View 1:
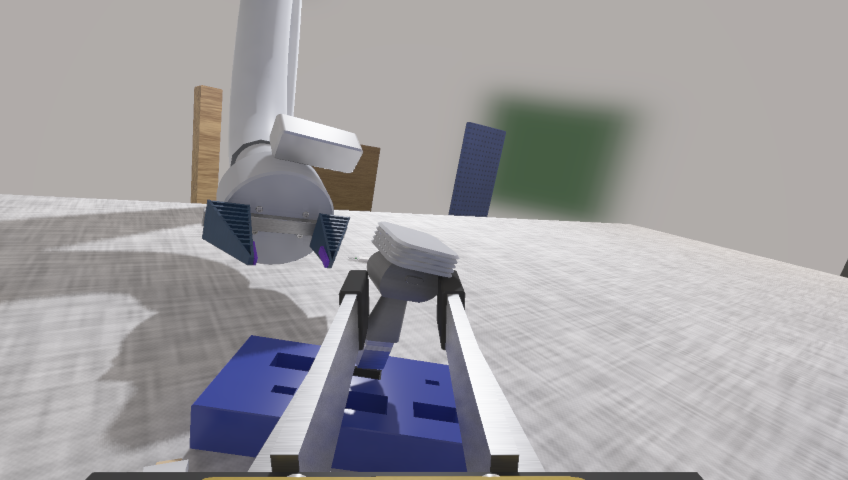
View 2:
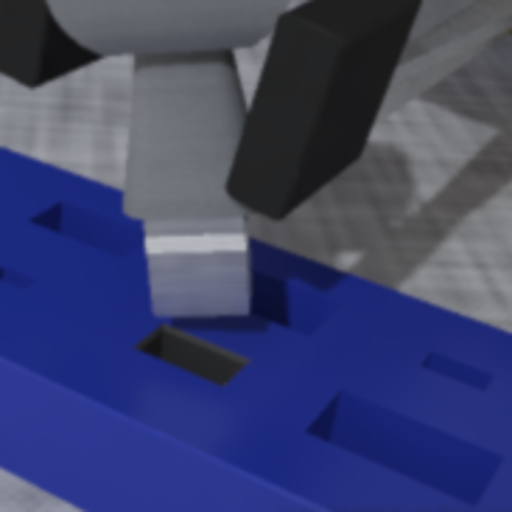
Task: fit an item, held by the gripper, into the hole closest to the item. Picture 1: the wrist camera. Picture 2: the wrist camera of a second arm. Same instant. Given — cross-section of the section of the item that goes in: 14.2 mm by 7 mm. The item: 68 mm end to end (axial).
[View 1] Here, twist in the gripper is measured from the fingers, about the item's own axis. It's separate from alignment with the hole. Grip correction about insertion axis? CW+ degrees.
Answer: +25°

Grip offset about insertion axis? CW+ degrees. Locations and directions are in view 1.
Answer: -25°

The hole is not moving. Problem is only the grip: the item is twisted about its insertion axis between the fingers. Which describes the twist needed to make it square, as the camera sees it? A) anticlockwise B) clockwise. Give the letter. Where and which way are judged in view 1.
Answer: B

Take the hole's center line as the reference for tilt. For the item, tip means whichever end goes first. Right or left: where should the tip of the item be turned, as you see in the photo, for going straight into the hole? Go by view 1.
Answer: right

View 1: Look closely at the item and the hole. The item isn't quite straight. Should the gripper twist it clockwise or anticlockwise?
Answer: clockwise

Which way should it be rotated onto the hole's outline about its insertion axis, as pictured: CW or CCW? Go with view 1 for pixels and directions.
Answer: CW

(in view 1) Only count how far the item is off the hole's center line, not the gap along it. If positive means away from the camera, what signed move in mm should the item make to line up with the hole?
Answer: +3 mm

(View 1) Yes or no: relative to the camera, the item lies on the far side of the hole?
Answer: No
